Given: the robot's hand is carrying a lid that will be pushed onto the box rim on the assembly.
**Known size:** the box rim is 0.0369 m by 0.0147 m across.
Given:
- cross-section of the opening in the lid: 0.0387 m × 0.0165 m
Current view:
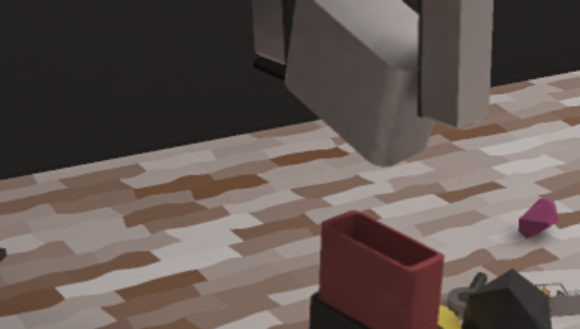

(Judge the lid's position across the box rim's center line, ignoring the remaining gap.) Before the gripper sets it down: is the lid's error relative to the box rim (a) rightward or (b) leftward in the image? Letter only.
b
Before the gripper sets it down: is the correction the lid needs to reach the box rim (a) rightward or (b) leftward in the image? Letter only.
a
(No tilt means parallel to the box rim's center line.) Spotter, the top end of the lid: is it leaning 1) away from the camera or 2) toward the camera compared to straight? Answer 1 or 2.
2
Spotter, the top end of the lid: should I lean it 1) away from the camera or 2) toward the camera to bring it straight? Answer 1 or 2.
1
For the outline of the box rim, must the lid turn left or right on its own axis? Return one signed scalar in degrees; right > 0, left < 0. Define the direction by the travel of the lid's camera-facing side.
+1.4
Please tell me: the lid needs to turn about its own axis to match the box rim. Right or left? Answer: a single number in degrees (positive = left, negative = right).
-1.4
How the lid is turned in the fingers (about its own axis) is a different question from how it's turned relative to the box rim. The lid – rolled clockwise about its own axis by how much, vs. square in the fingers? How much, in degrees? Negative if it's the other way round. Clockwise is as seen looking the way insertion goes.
+1.8
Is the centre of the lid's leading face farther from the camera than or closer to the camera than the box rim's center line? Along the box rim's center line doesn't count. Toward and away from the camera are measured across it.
Farther
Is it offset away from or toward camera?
Away
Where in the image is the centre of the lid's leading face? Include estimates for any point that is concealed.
[355, 112]
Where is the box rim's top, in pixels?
[382, 239]
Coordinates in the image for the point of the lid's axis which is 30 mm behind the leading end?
[372, 26]
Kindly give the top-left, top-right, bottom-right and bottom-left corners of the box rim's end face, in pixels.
[317, 222], [354, 208], [447, 256], [411, 272]
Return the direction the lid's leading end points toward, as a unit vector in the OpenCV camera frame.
[-0.25, 0.62, 0.74]
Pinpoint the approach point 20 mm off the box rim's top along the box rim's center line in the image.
[386, 175]
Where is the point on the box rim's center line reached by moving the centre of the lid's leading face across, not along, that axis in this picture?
[388, 139]
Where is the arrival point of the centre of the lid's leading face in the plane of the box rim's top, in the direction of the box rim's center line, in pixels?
[350, 210]
